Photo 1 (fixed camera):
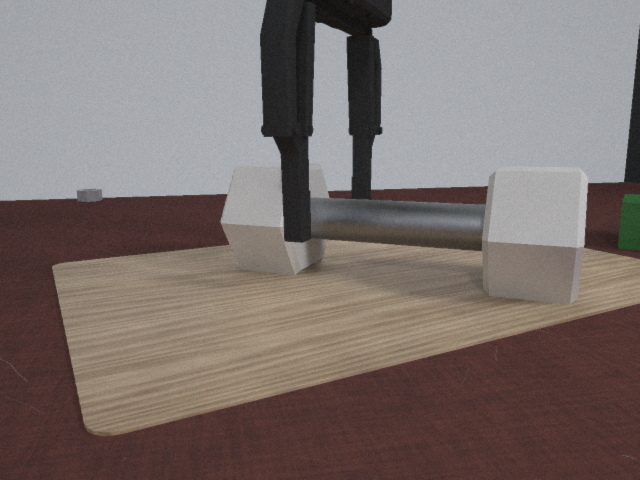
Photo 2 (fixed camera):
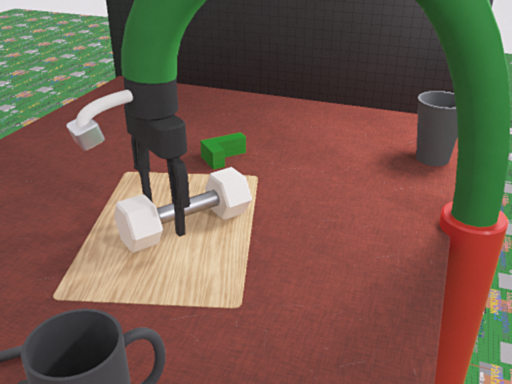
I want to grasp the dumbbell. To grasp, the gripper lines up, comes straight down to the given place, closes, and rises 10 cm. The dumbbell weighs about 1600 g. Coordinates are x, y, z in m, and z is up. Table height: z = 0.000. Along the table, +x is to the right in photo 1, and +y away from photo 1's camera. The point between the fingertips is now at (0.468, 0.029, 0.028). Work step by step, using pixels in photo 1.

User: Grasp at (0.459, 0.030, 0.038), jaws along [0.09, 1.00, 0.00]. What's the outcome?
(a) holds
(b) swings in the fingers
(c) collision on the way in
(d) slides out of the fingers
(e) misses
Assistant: Open fingertips: (310, 218) and (324, 197)
Their height above the table: 0.038 m
Way in: clear.
The fingers overlap it by 0.023 m from their tips.
They meet a corner or a slope.
That's too steep for friction to hold.
Answer: d
